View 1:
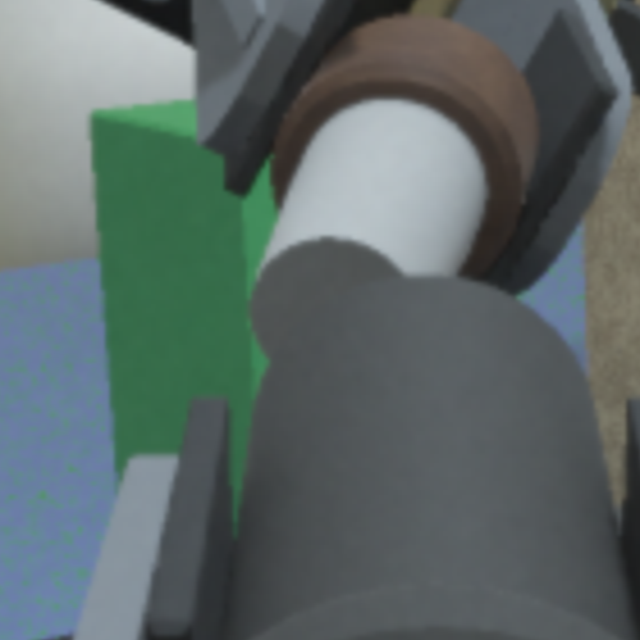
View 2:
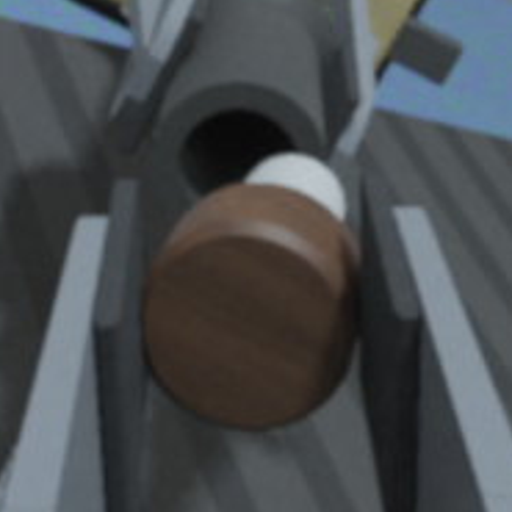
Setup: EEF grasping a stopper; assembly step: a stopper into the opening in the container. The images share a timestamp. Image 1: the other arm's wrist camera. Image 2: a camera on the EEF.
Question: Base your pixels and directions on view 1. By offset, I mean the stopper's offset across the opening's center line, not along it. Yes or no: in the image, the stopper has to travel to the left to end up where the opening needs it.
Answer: No
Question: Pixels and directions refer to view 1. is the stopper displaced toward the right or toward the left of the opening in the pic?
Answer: toward the left
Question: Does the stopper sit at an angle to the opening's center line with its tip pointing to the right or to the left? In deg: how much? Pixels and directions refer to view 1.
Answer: left, 9°
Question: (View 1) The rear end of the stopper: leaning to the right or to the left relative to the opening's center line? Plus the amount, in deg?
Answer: right, 9°
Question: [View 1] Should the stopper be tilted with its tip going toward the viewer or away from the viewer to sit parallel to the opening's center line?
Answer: toward
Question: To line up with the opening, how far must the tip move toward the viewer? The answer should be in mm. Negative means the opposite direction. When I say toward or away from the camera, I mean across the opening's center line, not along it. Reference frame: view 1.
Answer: -2.8
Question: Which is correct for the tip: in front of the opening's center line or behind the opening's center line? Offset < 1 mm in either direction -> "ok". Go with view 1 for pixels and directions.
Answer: in front
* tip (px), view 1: (335, 317)
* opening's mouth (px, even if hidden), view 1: (424, 434)
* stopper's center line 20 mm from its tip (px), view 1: (384, 207)
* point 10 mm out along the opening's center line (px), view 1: (422, 370)
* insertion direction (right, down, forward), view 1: [0.00, 0.37, -0.93]
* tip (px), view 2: (292, 205)
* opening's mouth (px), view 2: (238, 165)
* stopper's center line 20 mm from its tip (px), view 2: (270, 263)
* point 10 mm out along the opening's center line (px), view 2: (236, 197)
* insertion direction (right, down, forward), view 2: [0.02, -0.31, 0.95]
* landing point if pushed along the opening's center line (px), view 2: (291, 166)
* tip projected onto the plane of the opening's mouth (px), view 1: (330, 391)
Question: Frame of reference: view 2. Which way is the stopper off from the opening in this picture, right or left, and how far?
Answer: Right, 6.4 mm
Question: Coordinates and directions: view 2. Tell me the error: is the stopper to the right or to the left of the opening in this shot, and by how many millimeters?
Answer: To the right, 6.4 millimeters
